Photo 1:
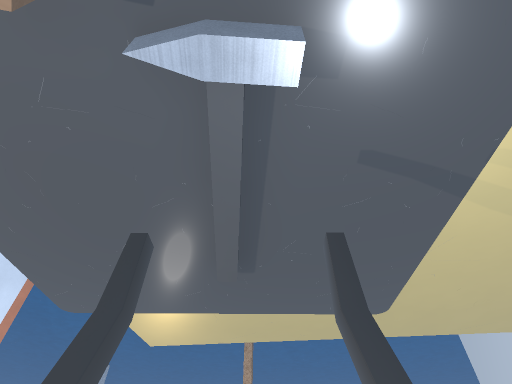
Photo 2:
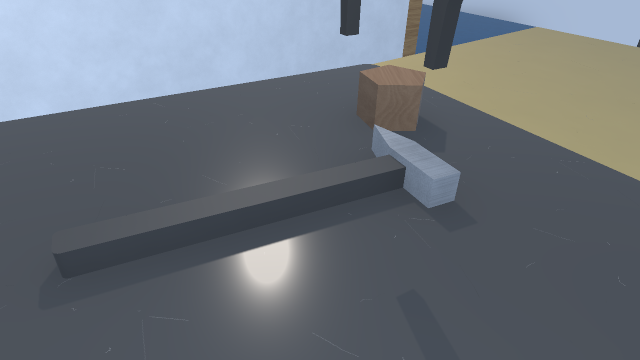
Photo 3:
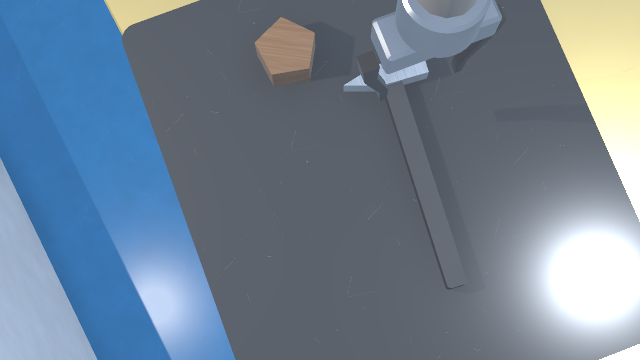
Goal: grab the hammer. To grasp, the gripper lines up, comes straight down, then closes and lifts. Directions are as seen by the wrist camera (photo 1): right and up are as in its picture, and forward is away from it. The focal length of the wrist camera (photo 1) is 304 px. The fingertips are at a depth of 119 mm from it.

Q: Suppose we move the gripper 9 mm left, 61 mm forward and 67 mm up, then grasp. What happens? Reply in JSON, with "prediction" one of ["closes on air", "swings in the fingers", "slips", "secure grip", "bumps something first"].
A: {"prediction": "secure grip"}
